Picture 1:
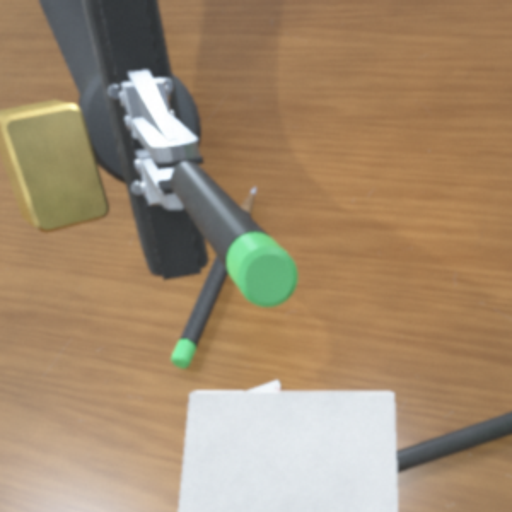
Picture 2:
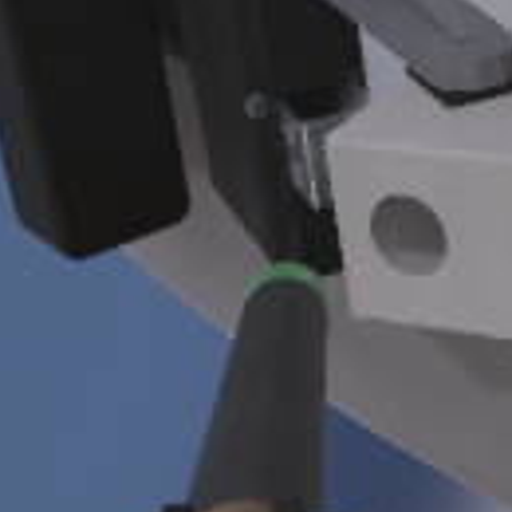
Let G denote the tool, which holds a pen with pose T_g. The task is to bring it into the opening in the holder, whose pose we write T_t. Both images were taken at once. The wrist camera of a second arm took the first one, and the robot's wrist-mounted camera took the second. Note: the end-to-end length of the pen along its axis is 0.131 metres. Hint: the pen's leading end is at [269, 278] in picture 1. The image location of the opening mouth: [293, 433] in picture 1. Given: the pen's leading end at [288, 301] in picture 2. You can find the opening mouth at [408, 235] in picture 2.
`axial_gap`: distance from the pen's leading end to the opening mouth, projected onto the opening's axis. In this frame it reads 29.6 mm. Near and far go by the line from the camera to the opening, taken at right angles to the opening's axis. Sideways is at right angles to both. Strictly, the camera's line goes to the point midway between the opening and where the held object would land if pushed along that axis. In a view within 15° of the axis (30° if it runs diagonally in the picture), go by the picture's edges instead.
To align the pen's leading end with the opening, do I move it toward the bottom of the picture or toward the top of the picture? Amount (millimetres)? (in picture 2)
3.2 mm down
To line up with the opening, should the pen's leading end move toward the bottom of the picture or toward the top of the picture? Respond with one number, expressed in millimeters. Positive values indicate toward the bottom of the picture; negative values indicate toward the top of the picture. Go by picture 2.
3.2
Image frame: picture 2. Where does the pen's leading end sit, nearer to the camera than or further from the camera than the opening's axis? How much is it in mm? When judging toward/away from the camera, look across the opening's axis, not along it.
3.7 mm nearer
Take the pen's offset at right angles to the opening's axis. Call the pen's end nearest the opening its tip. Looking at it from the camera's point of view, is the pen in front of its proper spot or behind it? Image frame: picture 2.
front
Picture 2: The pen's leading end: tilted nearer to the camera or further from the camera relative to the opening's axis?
Further
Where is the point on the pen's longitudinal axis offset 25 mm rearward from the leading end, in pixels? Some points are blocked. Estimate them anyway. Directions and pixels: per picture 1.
[242, 246]
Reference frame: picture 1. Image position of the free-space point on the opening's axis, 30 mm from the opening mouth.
[298, 273]
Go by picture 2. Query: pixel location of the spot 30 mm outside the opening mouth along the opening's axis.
[286, 336]
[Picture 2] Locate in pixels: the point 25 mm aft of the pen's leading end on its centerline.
[282, 338]
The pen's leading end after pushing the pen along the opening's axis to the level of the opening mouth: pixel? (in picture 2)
[409, 203]
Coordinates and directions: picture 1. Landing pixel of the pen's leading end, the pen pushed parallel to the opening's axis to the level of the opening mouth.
[261, 436]
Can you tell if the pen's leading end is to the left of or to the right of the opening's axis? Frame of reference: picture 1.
Left
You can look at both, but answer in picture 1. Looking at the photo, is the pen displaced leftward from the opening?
Yes
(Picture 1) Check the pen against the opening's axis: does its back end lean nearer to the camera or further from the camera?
Further
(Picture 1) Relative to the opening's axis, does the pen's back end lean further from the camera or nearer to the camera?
Further
